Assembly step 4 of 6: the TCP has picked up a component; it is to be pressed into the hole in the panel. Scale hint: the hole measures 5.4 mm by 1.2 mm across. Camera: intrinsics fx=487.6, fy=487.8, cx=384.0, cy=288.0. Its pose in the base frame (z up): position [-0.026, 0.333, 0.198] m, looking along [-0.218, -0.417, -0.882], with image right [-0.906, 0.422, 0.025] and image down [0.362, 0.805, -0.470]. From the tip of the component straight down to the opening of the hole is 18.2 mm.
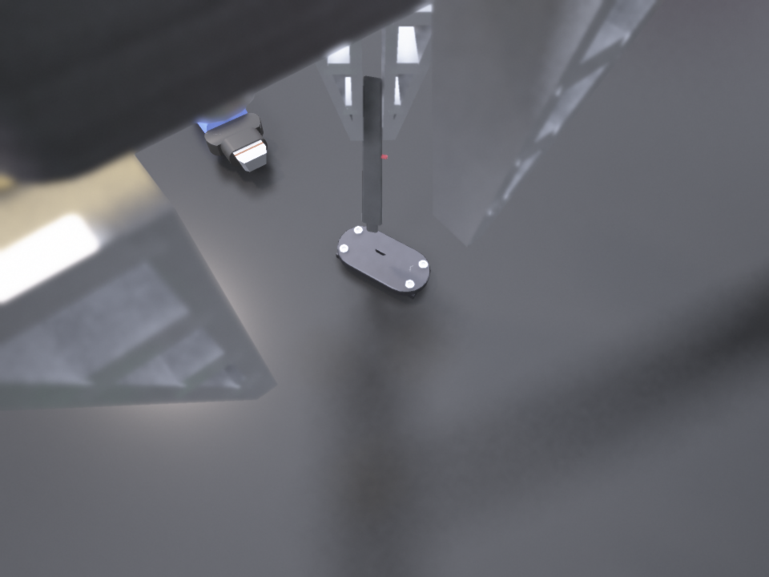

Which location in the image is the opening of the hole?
(380, 252)

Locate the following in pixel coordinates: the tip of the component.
(372, 231)

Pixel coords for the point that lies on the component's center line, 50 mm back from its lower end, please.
(372, 146)

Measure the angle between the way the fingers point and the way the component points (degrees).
6°

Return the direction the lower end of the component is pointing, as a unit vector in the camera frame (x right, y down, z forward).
[-0.02, 0.47, 0.88]

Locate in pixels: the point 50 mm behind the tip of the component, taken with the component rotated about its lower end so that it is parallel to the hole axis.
(372, 146)

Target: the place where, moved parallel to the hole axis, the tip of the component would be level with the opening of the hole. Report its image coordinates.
(371, 254)

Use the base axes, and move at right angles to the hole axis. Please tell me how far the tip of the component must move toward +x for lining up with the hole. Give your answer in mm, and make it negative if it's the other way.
-3.9

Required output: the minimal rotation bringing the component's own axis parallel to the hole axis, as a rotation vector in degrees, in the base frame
[0, 0, 0]

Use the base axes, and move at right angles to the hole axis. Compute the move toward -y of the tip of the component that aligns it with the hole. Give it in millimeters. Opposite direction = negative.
-0.7

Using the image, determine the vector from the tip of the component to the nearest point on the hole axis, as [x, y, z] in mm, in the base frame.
[-3.9, 0.7, 0.0]

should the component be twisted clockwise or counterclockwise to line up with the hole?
clockwise

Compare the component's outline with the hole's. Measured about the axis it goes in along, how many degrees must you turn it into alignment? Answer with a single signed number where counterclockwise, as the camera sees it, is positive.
-19 degrees

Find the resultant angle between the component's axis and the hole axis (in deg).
0°
